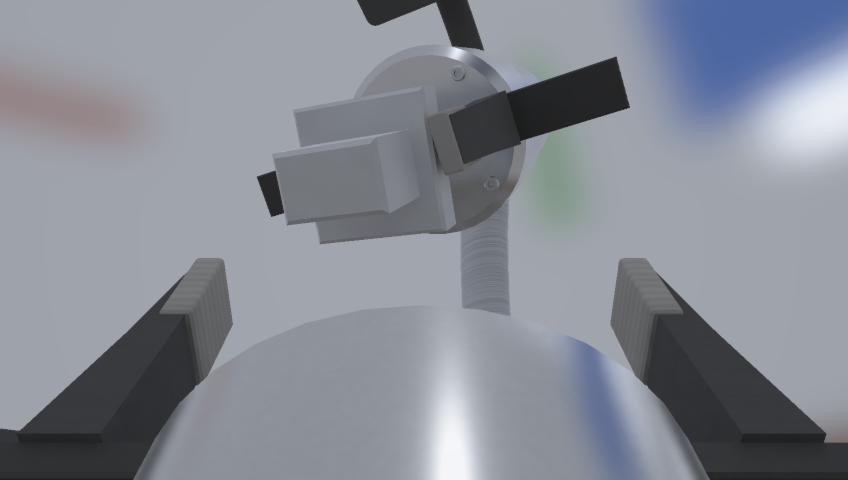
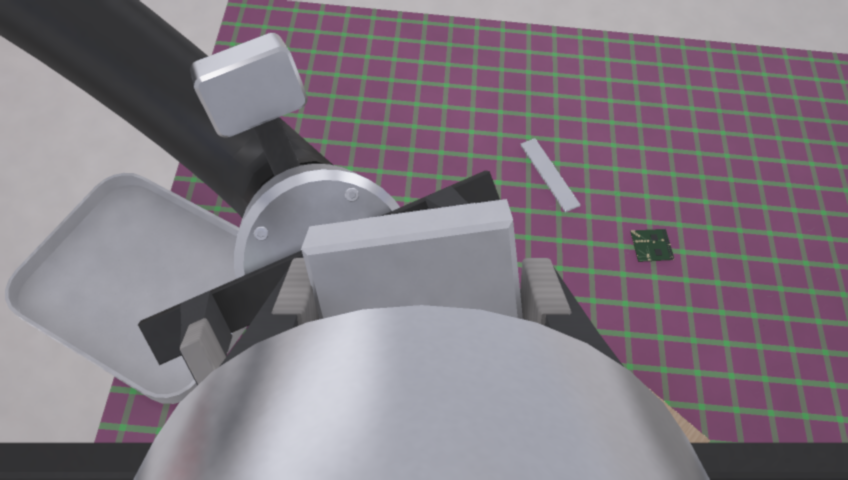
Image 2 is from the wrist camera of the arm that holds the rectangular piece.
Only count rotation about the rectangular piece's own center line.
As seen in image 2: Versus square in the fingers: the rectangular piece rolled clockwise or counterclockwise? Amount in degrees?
9 degrees counterclockwise
